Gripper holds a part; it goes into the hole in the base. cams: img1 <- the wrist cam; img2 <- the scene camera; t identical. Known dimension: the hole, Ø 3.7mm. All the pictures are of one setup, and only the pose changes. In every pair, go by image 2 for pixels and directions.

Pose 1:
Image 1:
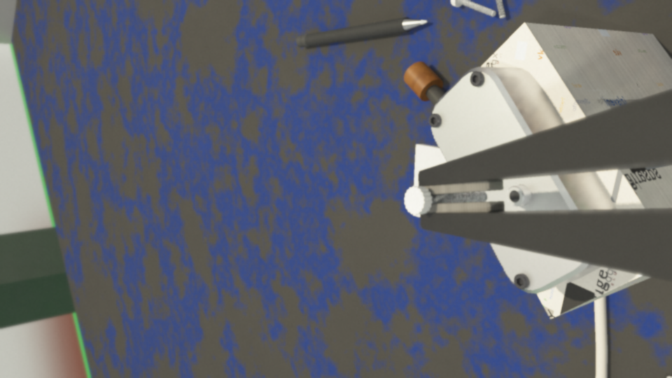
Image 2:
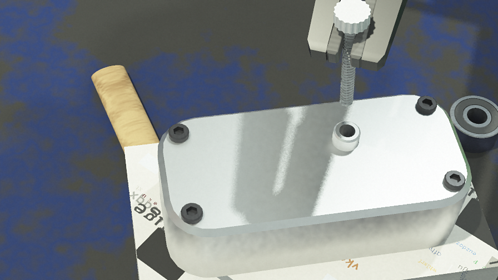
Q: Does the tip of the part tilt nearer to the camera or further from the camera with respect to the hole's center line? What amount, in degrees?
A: 0°
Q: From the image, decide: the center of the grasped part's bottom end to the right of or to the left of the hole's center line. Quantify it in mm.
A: 1.5 mm left
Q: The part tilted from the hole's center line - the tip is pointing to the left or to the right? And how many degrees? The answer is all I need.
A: 5° right
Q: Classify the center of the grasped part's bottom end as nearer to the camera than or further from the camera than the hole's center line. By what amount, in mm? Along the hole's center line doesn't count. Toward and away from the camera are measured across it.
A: 1.4 mm nearer
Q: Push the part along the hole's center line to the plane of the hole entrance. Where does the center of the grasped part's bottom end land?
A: (339, 134)
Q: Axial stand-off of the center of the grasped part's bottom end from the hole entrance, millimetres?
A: 11.7 mm

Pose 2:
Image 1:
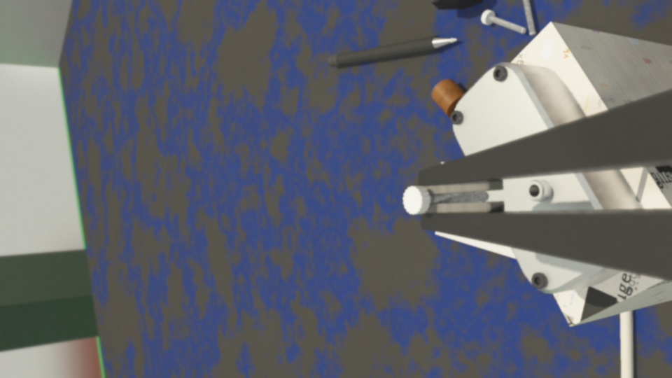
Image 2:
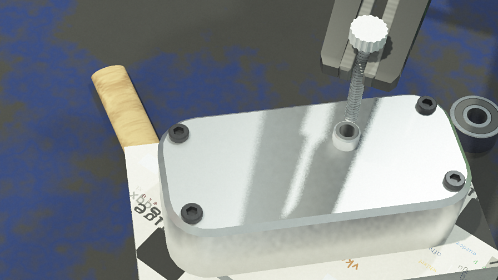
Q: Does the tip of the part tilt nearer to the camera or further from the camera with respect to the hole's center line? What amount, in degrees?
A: 0°
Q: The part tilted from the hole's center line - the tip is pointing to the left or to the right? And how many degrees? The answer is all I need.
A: 0°
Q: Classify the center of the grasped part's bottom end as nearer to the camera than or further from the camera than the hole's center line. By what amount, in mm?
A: 6.5 mm nearer
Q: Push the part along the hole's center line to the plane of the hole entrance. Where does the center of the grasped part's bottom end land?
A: (343, 153)
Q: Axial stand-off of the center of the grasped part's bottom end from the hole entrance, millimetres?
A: 13.1 mm

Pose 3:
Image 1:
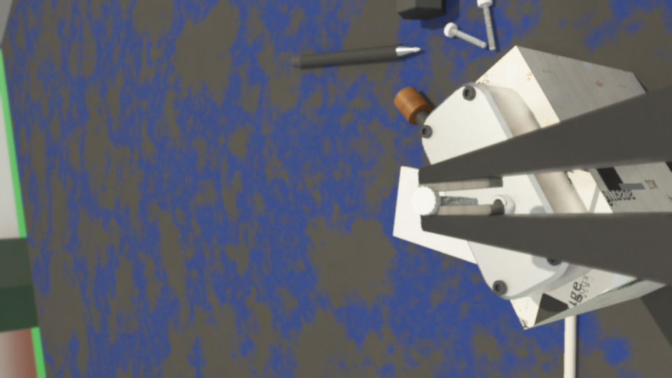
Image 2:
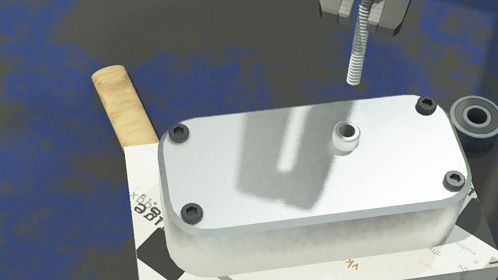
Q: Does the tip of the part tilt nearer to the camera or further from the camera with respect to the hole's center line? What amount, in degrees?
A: 11° nearer
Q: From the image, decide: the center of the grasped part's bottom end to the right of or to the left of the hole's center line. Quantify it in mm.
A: 0.9 mm left
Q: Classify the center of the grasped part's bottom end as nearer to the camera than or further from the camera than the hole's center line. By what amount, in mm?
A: 2.3 mm further
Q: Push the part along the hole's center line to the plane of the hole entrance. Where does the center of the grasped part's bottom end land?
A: (344, 122)
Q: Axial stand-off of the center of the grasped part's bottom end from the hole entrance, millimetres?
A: 14.5 mm

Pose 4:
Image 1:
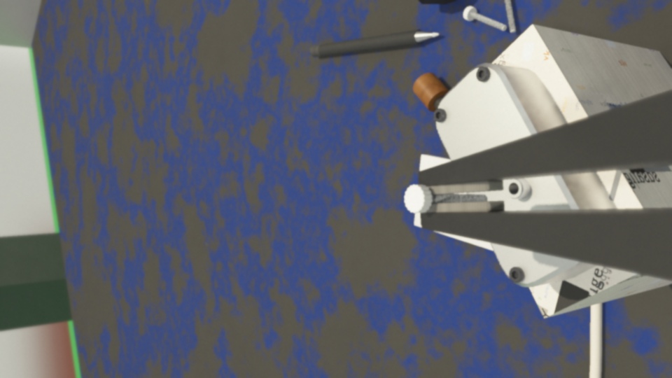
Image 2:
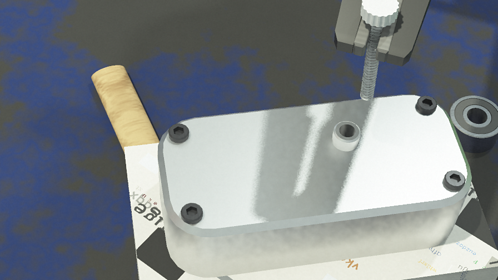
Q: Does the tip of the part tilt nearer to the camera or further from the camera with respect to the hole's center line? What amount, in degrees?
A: 1° nearer
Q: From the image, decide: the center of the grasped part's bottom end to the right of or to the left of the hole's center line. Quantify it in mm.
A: 2.6 mm right
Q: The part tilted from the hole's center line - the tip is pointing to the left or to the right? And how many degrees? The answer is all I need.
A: 3° right
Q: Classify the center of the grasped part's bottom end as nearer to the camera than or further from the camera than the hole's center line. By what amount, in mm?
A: 0.2 mm nearer
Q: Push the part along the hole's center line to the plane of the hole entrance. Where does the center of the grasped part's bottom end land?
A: (358, 133)
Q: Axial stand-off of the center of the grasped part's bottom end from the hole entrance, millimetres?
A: 13.6 mm
